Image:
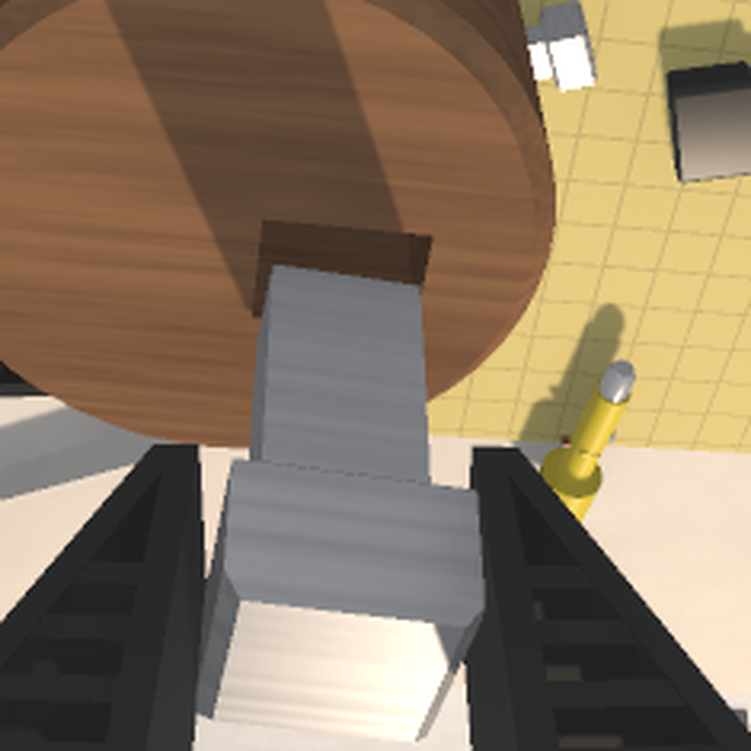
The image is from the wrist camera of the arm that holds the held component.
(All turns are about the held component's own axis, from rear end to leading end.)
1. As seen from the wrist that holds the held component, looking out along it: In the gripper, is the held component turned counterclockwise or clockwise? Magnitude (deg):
11° clockwise
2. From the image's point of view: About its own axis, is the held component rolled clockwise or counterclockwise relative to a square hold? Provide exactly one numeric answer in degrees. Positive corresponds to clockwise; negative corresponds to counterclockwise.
11
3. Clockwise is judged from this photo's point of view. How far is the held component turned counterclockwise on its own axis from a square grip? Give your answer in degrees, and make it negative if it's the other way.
-11
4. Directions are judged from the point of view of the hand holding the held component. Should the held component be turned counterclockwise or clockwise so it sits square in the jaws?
counterclockwise
